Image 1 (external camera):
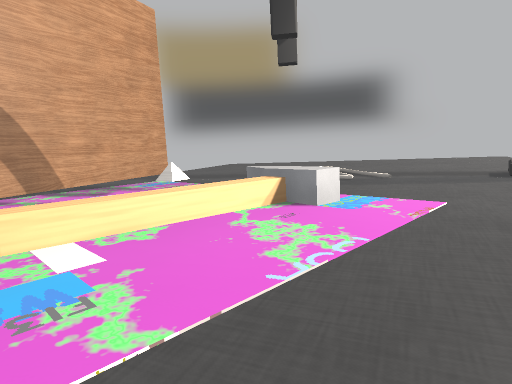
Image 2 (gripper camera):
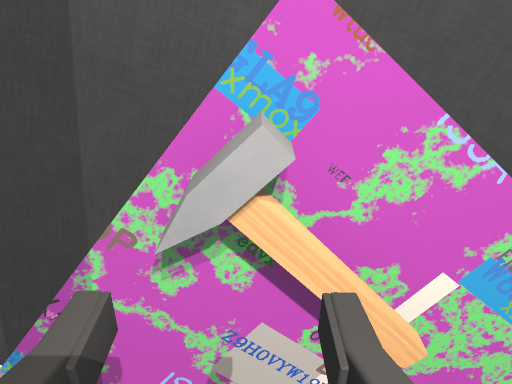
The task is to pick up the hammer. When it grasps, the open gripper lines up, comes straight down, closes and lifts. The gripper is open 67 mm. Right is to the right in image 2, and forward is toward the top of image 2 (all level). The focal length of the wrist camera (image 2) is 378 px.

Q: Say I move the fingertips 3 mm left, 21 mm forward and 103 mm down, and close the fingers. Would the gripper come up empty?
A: Yes

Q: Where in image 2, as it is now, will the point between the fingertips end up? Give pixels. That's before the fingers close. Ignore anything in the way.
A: [225, 144]

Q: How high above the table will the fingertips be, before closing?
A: 10 mm
